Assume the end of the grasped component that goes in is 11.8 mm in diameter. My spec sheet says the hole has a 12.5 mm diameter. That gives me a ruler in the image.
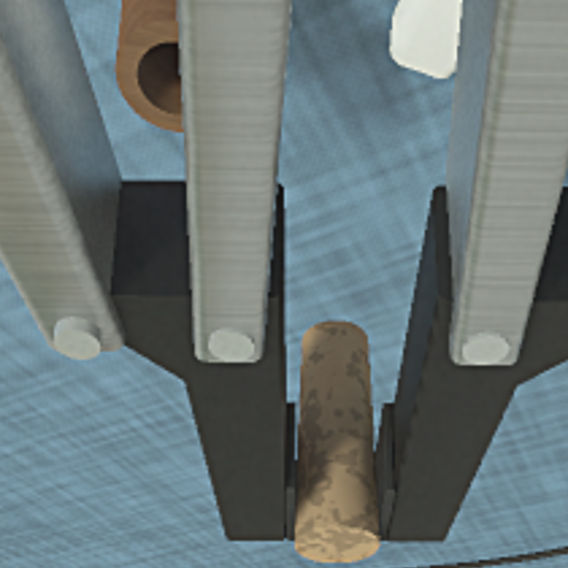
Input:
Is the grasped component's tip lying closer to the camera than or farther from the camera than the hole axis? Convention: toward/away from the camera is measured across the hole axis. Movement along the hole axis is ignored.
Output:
Farther

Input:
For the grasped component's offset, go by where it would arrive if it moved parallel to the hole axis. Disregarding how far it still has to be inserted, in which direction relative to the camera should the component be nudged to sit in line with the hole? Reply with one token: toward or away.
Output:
toward

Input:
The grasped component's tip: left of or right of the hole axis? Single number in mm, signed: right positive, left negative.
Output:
25.8

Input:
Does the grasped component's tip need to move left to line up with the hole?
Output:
Yes

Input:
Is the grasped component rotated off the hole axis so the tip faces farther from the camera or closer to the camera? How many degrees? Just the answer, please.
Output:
0°

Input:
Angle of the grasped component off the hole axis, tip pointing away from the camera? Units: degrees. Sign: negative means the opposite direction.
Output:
0

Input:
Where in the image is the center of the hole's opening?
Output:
(177, 80)

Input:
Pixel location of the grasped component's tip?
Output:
(335, 342)

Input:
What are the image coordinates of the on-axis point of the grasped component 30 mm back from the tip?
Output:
(336, 510)

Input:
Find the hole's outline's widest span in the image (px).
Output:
84 px

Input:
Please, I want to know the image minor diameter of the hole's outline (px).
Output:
70 px

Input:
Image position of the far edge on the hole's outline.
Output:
(180, 115)

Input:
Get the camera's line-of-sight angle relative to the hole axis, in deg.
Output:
39°

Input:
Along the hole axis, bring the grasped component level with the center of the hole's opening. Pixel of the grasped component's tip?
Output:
(333, 170)

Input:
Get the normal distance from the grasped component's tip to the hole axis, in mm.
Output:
29.8 mm
